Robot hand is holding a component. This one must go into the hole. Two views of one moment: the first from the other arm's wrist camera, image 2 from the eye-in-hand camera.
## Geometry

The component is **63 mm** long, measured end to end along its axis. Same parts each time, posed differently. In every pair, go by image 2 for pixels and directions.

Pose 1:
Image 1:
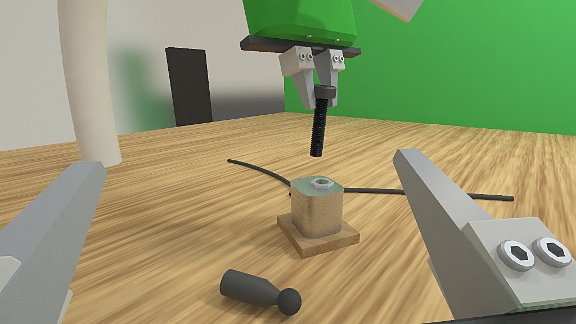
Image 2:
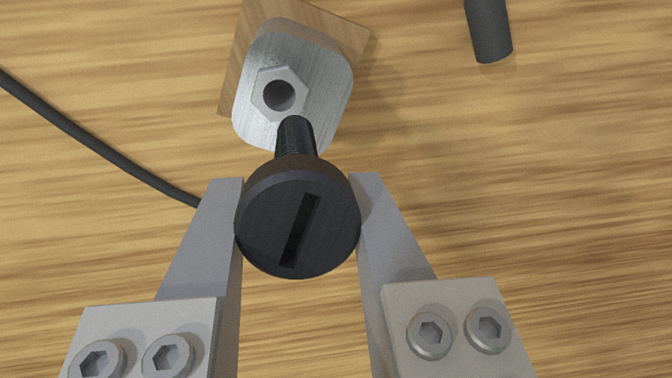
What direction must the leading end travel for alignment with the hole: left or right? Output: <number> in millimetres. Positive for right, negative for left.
-5.7
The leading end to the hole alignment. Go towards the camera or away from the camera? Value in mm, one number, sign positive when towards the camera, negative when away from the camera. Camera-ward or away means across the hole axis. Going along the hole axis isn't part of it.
3.2
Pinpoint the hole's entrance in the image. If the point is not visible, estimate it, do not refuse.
(279,95)

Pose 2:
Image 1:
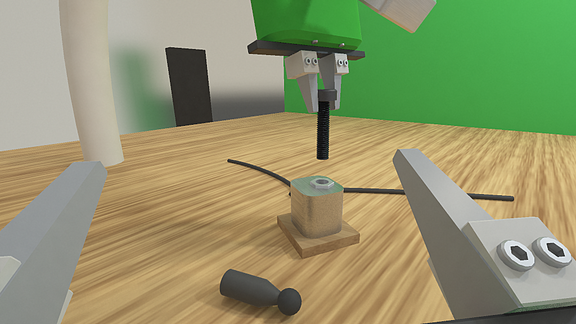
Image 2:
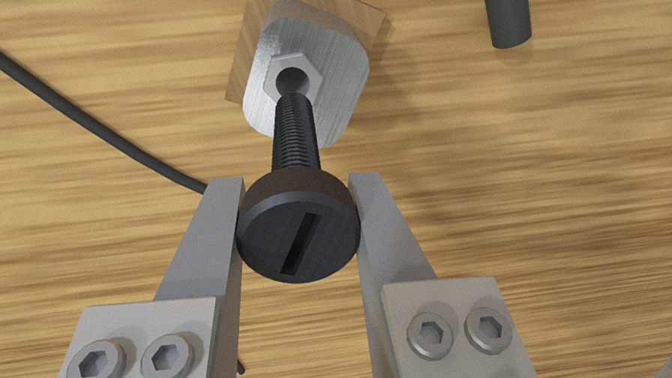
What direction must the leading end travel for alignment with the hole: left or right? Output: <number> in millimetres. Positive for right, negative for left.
0.0
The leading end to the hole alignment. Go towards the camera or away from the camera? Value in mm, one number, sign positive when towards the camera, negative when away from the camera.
0.0
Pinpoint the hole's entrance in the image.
(292,84)

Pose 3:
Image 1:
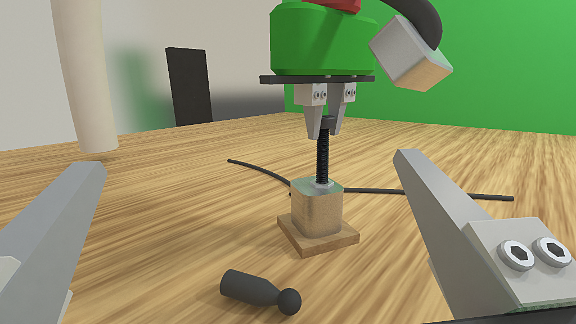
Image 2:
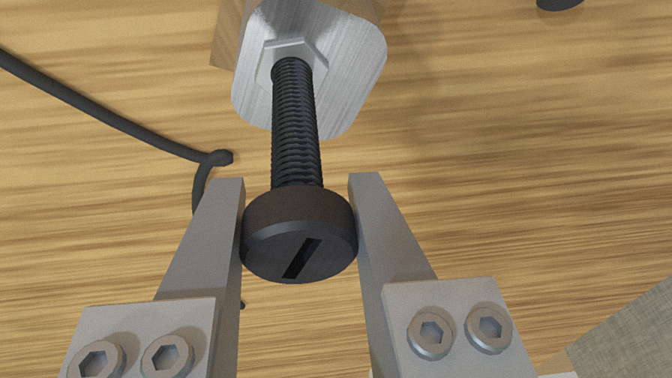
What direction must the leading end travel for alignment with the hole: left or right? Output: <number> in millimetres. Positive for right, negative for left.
-0.2
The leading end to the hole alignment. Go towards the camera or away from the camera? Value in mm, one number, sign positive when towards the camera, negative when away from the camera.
-0.2
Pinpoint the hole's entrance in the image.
(291,75)

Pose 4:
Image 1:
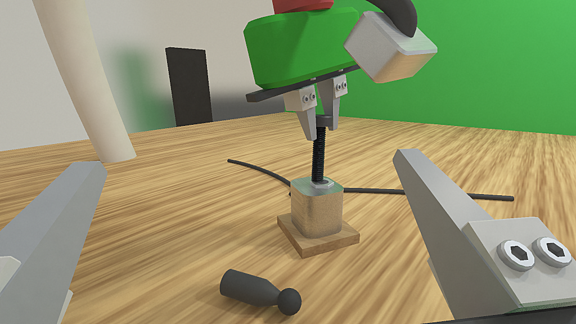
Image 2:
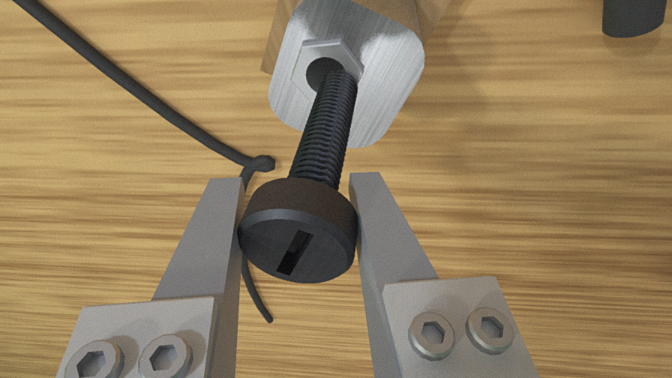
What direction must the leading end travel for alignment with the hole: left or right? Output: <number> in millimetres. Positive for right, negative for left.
-4.5
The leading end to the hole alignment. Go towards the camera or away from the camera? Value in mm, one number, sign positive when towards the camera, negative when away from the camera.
1.9
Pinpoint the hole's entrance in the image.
(326,76)

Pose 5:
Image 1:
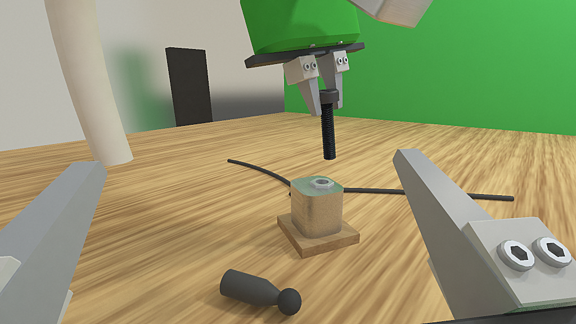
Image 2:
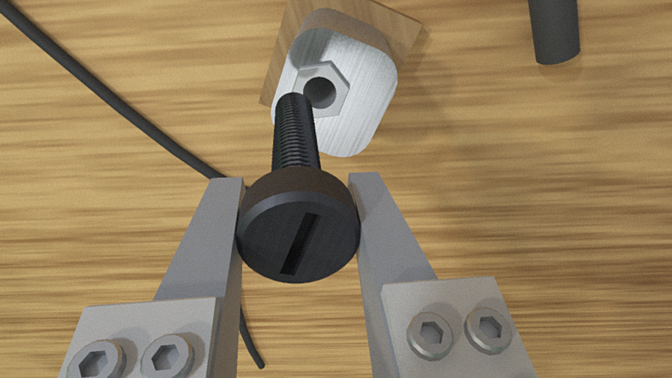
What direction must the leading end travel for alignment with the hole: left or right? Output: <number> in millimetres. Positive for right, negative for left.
7.5
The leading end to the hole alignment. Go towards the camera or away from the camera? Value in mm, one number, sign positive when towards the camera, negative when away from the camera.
-1.4
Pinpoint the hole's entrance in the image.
(319,93)

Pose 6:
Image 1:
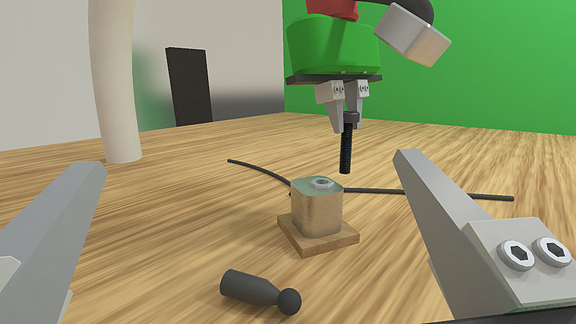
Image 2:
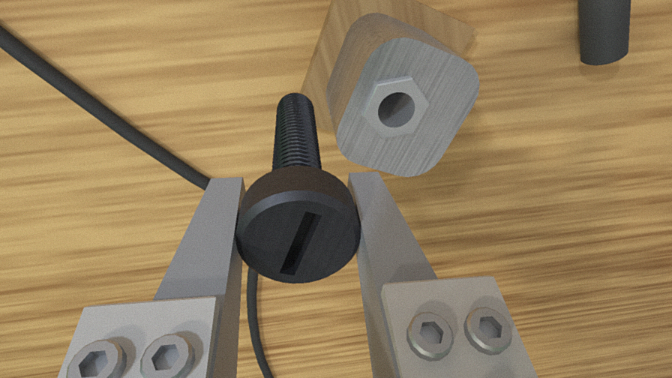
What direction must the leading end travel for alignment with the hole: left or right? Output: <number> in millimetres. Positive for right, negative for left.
31.3
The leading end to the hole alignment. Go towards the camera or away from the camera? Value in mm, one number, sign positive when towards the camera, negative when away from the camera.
-13.1
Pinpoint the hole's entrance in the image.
(396,110)
